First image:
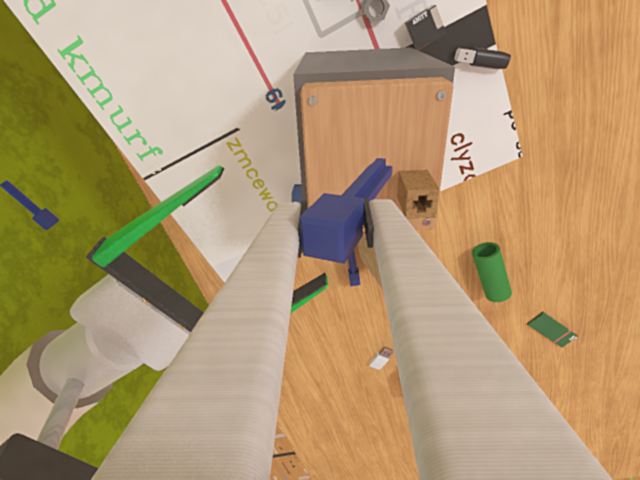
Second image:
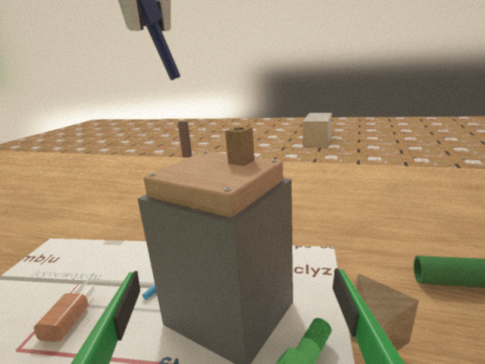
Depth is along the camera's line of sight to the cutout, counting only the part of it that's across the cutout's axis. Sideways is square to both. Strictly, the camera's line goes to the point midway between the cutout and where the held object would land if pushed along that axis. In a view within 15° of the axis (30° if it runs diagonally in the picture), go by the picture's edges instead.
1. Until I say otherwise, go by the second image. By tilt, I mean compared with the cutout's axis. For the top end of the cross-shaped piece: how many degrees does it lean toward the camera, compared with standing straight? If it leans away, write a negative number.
+17°

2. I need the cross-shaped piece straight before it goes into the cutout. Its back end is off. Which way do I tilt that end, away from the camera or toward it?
Away from the camera.

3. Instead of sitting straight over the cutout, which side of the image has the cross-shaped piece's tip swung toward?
Right

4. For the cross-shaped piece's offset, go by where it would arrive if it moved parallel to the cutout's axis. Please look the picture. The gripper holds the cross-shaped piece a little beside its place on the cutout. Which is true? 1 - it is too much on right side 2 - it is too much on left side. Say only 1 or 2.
2
